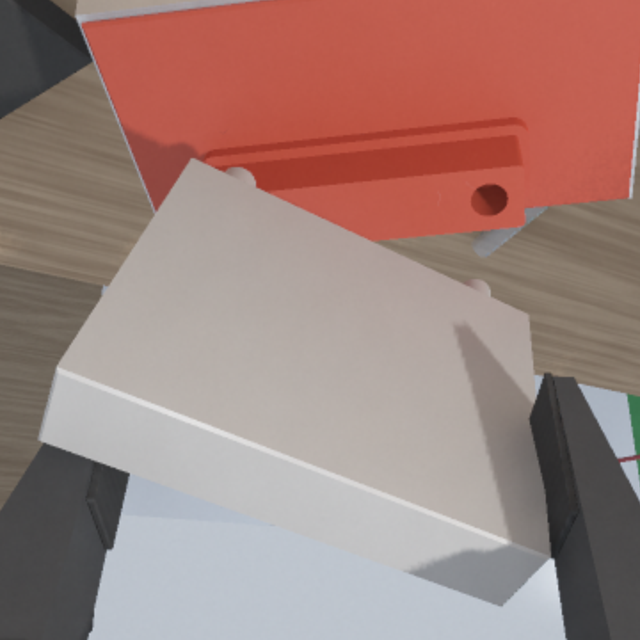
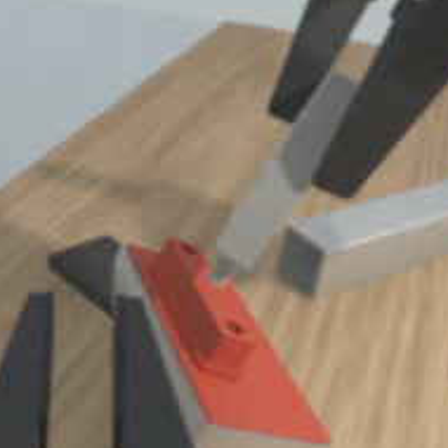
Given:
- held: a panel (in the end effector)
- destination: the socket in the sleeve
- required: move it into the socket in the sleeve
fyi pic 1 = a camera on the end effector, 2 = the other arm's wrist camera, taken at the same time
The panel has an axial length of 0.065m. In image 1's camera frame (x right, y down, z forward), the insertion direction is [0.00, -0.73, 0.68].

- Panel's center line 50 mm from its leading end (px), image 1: (321, 421)

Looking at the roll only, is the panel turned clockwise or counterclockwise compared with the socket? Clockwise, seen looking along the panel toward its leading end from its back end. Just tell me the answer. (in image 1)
Clockwise

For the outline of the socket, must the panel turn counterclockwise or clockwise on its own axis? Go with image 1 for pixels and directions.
Counterclockwise

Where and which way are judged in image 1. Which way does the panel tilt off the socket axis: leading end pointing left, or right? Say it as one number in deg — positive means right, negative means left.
4.1

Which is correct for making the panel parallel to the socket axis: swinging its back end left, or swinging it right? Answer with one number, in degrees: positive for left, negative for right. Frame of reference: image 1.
-4.1
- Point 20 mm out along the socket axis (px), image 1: (360, 279)

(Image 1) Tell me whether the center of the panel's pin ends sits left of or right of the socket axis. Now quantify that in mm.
0 mm
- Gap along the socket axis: 8 mm

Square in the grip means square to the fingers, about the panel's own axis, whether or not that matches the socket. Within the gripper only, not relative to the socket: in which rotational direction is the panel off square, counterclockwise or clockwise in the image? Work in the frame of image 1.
Clockwise

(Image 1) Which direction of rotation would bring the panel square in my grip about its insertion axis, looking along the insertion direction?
Counterclockwise

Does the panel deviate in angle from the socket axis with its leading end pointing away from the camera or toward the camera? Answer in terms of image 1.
Away

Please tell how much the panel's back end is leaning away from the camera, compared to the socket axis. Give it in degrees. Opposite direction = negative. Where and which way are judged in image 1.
-6.2
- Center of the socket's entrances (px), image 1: (365, 212)

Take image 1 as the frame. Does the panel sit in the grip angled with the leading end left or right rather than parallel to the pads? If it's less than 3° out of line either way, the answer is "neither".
Right
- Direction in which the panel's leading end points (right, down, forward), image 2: [-0.52, 0.77, 0.38]
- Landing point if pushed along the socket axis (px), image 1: (363, 212)
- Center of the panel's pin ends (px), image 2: (221, 264)
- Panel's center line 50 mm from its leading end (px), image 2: (315, 129)
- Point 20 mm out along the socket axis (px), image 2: (239, 234)
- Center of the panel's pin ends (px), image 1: (361, 238)
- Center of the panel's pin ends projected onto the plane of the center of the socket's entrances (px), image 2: (209, 284)
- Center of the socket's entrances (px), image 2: (209, 285)

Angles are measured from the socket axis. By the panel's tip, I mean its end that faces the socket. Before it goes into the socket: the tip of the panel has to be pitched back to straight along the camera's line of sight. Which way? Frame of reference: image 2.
Away from the lens

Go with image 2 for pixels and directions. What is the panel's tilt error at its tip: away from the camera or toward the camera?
The tip is off by 6.1° toward the camera.
